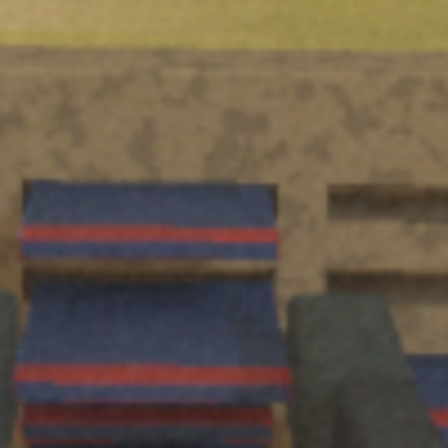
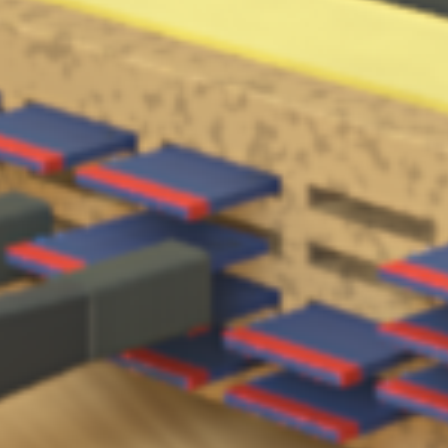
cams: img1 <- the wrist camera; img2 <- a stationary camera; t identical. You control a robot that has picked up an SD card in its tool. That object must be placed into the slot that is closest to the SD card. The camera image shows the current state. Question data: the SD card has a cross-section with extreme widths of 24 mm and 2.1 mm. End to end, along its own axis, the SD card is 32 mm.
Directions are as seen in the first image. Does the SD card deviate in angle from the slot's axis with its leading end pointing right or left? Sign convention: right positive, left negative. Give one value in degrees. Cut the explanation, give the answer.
0

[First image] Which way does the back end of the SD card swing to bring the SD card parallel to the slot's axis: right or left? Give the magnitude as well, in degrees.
0 degrees

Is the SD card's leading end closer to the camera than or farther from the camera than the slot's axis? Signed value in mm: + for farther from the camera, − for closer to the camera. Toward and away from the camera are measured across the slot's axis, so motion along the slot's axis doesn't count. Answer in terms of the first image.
-0.1

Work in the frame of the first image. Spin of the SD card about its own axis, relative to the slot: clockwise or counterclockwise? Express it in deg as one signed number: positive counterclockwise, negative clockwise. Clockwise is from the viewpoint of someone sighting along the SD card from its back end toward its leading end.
0
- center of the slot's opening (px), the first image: (149, 285)
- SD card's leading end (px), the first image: (153, 291)
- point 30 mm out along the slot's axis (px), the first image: (147, 377)
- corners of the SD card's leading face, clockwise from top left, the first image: (35, 279), (272, 282), (272, 302), (35, 299)
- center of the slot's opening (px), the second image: (221, 226)
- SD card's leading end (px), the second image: (213, 229)
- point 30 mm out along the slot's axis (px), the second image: (79, 268)
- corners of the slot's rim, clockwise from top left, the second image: (161, 195), (282, 232), (282, 257), (162, 219)
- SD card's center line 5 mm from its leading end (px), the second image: (190, 236)
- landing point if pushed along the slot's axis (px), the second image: (223, 226)
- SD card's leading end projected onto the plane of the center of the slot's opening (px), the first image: (154, 285)

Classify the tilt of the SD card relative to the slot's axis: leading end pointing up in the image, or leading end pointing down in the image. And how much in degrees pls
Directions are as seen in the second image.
0 degrees
